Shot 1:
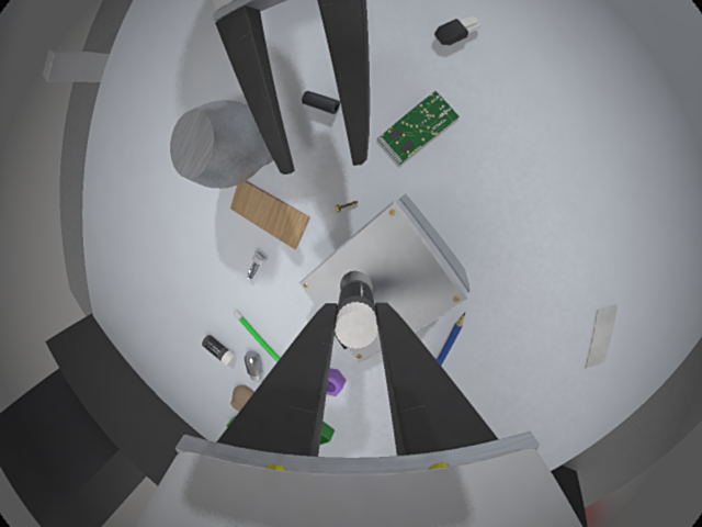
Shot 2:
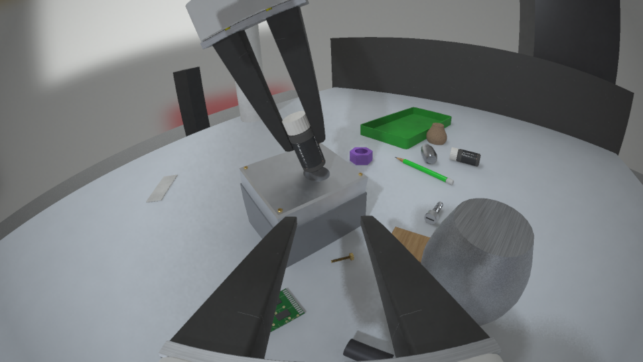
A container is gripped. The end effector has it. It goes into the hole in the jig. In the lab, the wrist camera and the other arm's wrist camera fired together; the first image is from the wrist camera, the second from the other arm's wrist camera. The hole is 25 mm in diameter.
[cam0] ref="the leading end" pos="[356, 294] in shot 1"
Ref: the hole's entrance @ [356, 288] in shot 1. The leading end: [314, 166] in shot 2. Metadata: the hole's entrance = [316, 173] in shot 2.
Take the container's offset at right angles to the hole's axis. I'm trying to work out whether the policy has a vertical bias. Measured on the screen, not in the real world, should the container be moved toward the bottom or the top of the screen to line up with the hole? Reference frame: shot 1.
Top

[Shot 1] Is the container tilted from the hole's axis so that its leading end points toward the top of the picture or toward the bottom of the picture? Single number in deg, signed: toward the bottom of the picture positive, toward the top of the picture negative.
-1

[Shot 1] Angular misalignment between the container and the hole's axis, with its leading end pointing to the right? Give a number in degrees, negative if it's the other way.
-22
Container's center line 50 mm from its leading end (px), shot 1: [356, 328]
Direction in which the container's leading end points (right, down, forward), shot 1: [0.01, -0.23, 0.97]
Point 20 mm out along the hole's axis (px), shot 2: [317, 155]
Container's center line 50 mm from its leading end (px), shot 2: [294, 119]
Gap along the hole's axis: 5 mm
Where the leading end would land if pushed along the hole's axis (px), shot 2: [314, 171]
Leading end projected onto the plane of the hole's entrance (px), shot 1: [358, 292]

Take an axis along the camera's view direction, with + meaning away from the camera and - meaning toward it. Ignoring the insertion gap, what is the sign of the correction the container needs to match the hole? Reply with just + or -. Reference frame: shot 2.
-

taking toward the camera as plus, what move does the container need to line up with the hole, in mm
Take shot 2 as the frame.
+3 mm

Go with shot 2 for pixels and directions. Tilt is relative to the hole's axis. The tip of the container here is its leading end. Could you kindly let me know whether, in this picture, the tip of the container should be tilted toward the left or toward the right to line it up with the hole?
The tip should be tilted toward the left.
